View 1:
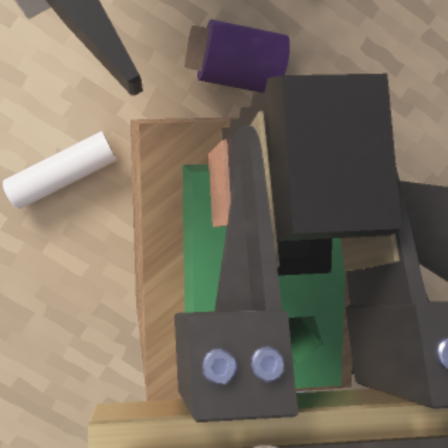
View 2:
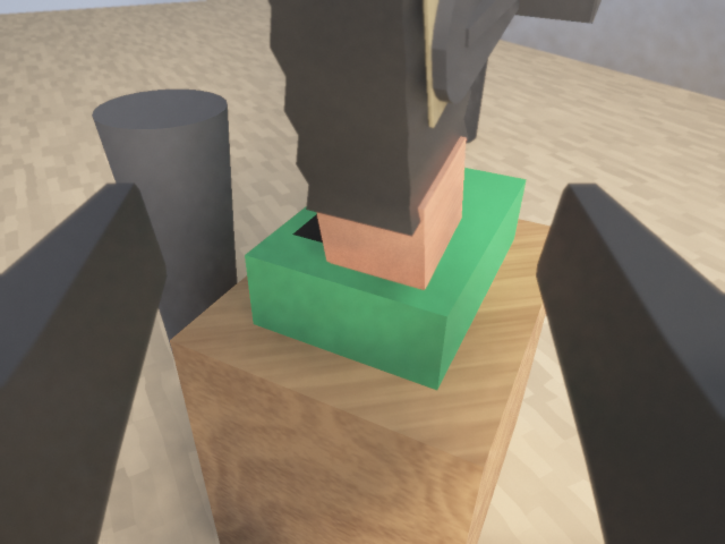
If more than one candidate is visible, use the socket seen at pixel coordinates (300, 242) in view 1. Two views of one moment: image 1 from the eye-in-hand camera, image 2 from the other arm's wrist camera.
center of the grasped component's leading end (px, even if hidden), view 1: (245, 188)
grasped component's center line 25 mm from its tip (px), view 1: (270, 179)
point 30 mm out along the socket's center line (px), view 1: (339, 270)
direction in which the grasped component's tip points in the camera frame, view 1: [-0.07, 0.10, 0.99]
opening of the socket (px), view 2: (348, 225)
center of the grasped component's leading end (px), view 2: (395, 242)
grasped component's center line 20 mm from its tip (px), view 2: (390, 169)
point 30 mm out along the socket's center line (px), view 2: (349, 120)
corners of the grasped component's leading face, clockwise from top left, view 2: (372, 202), (458, 222), (423, 290), (330, 263)
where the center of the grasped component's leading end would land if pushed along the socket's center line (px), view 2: (392, 288)
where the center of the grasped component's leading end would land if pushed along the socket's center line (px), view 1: (235, 183)
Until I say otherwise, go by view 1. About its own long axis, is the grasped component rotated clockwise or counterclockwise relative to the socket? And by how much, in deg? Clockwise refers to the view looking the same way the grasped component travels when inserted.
0°
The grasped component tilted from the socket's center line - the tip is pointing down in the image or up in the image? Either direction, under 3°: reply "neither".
down
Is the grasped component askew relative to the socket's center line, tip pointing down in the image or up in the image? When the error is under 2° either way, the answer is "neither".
down
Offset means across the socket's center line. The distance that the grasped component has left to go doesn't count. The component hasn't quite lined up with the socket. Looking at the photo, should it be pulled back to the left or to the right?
It should be pulled back to the right.
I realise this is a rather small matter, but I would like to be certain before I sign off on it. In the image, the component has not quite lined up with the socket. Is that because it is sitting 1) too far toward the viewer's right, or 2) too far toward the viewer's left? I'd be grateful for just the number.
2
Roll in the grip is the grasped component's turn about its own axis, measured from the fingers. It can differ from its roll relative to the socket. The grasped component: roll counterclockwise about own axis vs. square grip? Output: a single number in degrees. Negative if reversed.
0
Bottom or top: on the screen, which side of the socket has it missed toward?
top
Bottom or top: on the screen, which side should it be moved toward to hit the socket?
bottom
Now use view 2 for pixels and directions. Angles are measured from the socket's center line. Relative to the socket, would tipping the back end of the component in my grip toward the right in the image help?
Yes
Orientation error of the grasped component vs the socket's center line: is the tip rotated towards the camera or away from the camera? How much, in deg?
away, 13°
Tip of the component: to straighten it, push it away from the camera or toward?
Toward
